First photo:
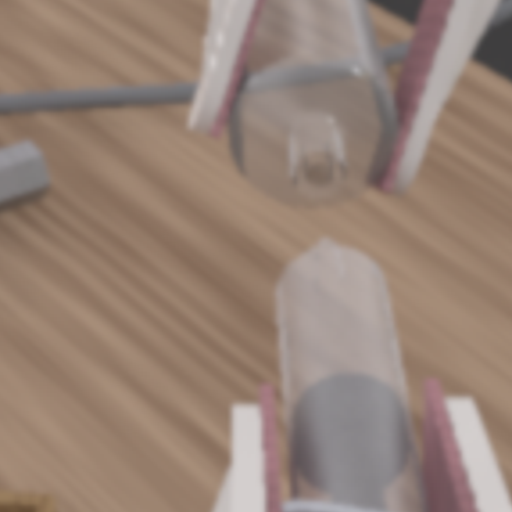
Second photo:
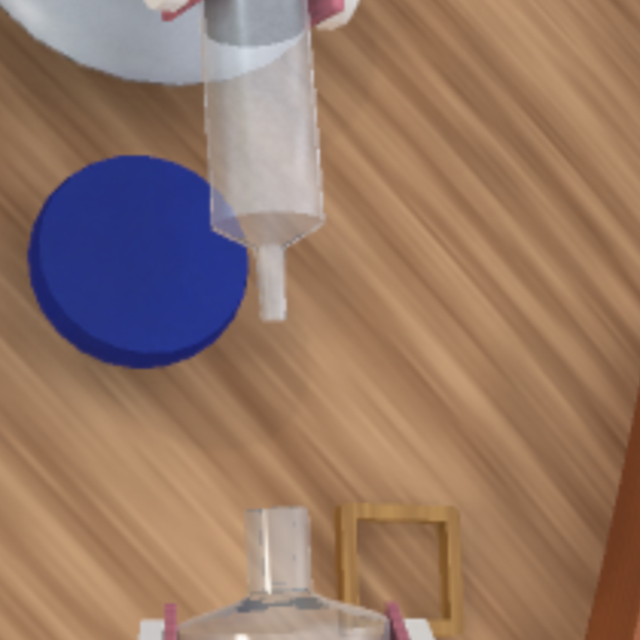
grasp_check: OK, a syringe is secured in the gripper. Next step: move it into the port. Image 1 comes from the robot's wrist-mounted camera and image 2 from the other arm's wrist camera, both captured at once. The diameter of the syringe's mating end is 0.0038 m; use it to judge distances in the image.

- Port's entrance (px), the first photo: (319, 174)
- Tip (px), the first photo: (325, 248)
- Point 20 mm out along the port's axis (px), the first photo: (328, 241)
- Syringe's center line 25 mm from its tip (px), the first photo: (339, 350)
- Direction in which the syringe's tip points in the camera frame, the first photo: [-0.01, -0.61, 0.79]
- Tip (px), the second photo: (273, 320)
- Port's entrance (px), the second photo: (276, 508)
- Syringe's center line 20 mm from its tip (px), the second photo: (264, 166)
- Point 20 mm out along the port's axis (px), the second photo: (267, 348)
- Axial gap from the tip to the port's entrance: 23.4 mm
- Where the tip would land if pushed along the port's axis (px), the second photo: (284, 508)
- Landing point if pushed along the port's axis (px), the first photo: (314, 169)
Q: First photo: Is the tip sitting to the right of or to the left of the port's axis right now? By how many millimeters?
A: Left, 0.6 mm
